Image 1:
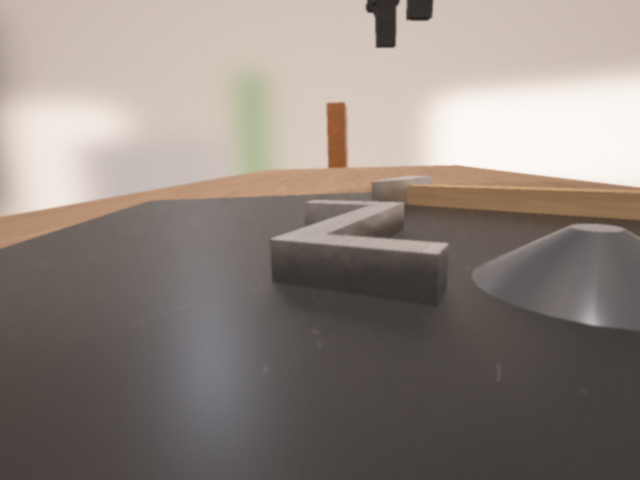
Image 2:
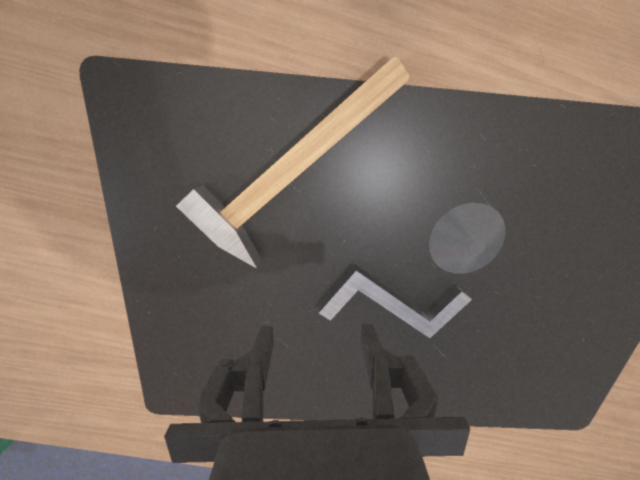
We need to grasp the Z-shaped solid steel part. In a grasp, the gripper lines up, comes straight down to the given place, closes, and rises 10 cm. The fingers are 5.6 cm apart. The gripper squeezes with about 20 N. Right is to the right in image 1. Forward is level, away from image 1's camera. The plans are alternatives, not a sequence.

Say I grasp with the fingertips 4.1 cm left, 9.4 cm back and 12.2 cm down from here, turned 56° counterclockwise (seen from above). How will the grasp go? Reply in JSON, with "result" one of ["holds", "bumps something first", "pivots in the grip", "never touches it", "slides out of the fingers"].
{"result": "holds"}

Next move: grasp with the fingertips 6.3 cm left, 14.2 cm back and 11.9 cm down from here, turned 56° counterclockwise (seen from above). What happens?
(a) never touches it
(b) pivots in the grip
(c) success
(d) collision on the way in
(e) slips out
d

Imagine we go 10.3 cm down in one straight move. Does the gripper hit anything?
No

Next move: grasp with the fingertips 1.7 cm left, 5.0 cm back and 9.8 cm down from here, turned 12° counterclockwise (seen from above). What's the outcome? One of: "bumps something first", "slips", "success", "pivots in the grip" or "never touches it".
never touches it

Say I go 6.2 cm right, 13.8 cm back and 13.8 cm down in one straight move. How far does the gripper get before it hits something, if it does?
About 16.3 cm

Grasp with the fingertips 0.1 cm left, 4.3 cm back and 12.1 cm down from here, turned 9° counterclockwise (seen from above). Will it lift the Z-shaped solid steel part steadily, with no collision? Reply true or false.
false

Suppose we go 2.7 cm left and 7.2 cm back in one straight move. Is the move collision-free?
Yes.

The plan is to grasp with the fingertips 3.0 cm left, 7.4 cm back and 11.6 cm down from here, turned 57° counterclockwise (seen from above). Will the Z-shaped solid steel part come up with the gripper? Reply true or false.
true
